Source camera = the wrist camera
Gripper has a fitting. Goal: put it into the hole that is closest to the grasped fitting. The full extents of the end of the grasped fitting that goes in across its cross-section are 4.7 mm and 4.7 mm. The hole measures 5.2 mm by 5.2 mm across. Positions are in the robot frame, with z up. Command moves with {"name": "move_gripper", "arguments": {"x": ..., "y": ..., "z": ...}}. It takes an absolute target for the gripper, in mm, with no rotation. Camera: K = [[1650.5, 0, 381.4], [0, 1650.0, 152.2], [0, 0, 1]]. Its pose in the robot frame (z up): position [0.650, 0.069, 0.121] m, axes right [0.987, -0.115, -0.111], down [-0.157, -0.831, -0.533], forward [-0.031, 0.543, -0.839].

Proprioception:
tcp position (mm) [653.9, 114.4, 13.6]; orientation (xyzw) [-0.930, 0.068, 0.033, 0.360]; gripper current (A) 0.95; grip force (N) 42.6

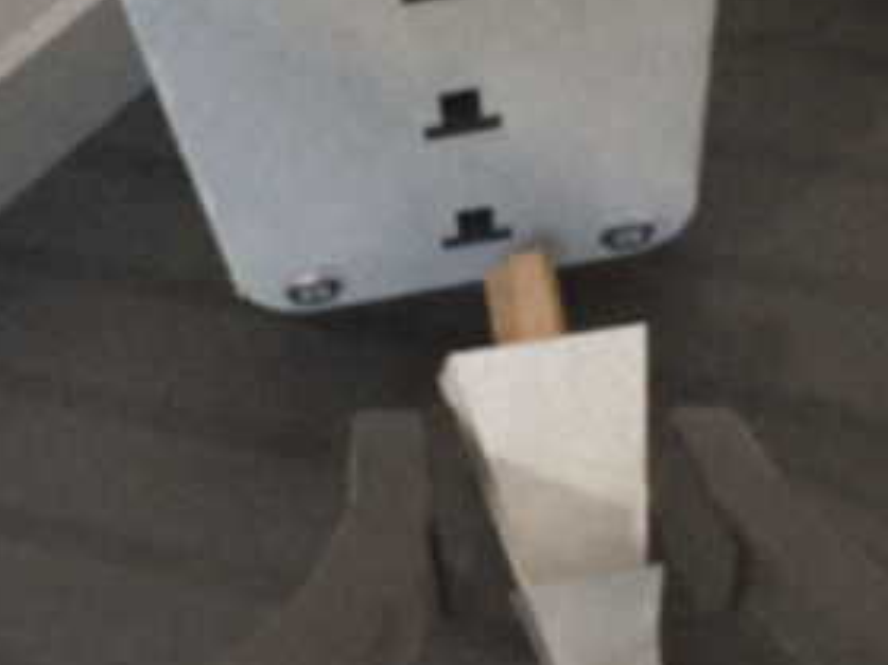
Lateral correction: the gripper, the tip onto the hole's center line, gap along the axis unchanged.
{"name": "move_gripper", "arguments": {"x": 651.5, "y": 114.3, "z": 10.6}}
